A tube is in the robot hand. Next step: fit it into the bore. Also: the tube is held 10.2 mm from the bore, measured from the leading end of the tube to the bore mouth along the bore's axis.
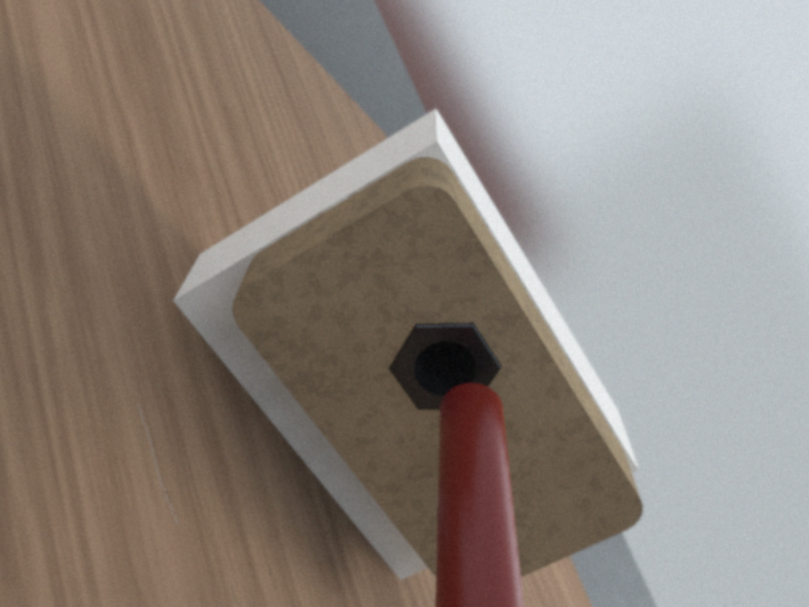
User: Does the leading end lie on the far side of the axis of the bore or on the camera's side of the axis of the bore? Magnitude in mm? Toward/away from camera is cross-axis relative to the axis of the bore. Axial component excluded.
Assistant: Far side, 5 mm
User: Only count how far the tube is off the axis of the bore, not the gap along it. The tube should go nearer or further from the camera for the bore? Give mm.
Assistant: Nearer, 5 mm.
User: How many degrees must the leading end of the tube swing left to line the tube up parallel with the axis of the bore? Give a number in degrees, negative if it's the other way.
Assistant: 1
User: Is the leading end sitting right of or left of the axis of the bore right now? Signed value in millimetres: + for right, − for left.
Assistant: 5
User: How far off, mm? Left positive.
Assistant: -5 mm
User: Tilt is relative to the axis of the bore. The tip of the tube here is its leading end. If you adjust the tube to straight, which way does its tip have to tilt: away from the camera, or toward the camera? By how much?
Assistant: Toward the camera, 2 degrees
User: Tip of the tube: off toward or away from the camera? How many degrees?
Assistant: Away, 2°
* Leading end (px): [471, 411]
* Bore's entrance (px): [445, 369]
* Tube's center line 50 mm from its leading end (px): [477, 569]
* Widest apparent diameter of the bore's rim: 63 px
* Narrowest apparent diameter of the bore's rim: 54 px
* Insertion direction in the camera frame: [0.02, -0.47, 0.88]
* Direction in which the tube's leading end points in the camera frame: [0.05, -0.43, 0.90]
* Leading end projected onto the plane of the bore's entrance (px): [469, 386]
